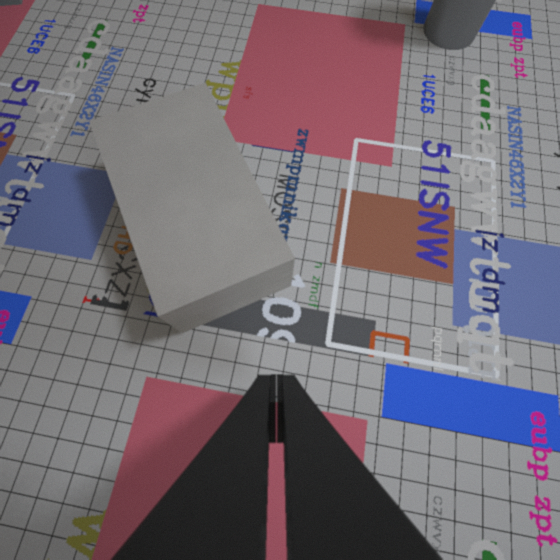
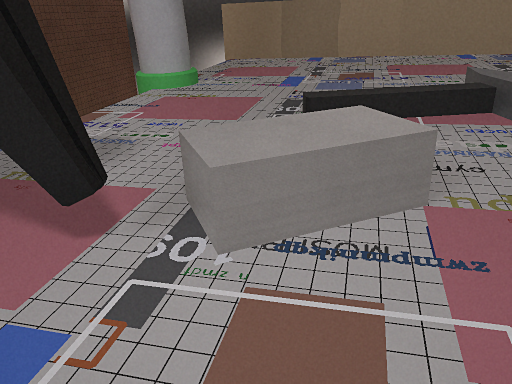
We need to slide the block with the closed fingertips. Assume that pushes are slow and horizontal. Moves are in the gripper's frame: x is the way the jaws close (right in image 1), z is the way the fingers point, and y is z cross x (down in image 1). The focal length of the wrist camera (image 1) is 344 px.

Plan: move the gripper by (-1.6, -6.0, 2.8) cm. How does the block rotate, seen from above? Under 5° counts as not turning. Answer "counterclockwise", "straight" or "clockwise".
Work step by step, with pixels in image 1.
The push goes from (276, 391) to (242, 249).
In image 1, it goes mostly up.
The center of mass is at (194, 206). Projected to the push's height, it's at (191, 200).
The push's line passes right of the center of mass.
Pushing up, right of the center of mass, turns it counterclockwise.
Answer: counterclockwise

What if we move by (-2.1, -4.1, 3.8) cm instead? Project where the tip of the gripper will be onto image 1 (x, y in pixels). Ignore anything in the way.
(236, 284)

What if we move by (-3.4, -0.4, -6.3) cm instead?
(135, 489)

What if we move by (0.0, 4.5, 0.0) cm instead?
(276, 490)

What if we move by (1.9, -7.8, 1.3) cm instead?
(318, 207)

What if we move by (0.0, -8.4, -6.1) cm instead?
(276, 146)

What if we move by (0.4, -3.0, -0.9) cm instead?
(286, 327)

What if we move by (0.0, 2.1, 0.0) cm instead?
(276, 437)
